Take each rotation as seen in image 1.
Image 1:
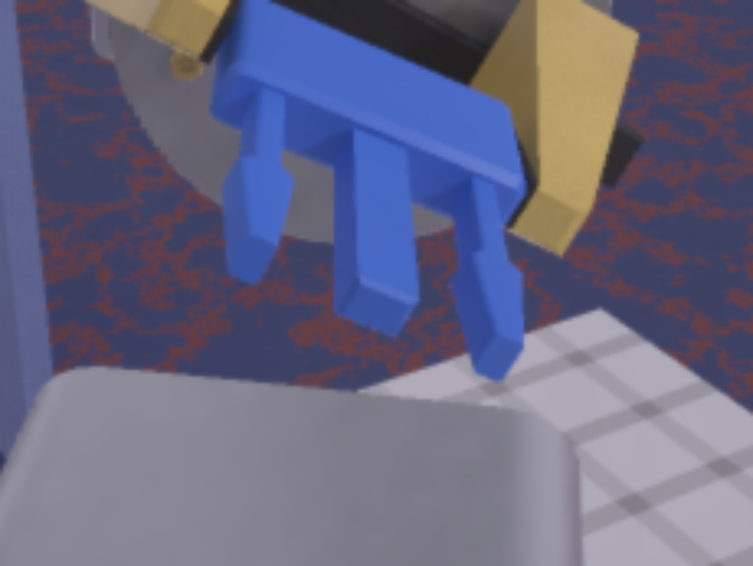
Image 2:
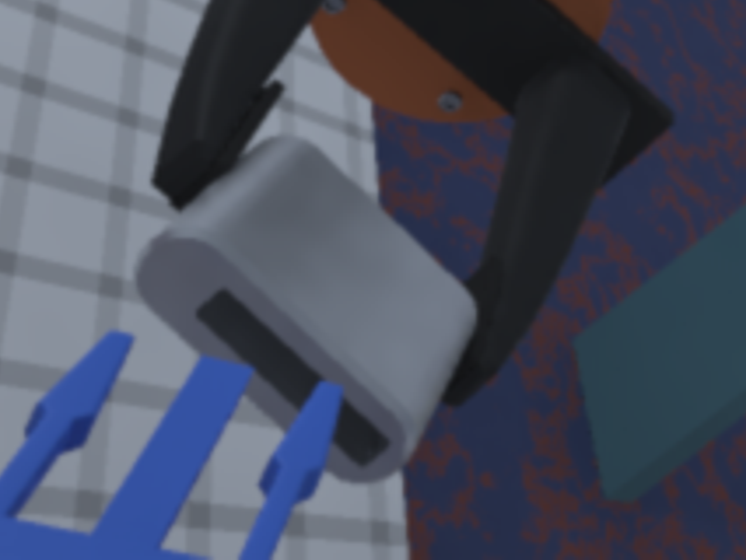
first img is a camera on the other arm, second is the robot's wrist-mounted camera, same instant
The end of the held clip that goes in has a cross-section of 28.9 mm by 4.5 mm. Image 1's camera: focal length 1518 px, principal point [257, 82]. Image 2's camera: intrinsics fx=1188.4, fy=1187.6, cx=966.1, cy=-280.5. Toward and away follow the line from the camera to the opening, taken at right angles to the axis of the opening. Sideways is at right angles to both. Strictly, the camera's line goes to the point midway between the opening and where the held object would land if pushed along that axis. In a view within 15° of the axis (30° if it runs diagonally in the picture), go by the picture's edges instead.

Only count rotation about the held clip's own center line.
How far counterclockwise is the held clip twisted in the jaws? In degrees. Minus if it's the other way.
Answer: 3

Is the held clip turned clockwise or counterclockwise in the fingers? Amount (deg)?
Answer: counterclockwise, 3°
